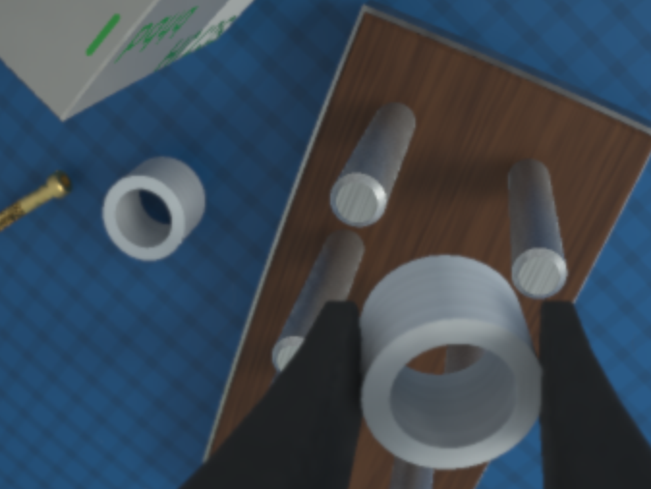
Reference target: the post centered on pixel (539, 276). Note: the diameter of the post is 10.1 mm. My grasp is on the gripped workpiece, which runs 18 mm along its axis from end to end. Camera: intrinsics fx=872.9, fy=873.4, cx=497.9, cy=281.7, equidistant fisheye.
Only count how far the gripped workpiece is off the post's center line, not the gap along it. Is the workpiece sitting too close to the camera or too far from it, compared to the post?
Too close
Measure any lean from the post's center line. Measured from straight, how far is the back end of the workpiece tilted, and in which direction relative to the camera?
4.3°, away from the camera
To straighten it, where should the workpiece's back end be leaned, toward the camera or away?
It should be leaned toward the camera.
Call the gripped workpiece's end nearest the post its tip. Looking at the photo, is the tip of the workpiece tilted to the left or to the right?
To the left.
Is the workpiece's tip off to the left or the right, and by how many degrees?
The left, 8.6°
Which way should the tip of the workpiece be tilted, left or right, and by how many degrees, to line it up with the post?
Right, 8.6 degrees
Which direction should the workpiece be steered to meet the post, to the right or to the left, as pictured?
It should be steered to the right.
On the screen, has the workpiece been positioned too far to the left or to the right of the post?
It has been positioned too far to the left.
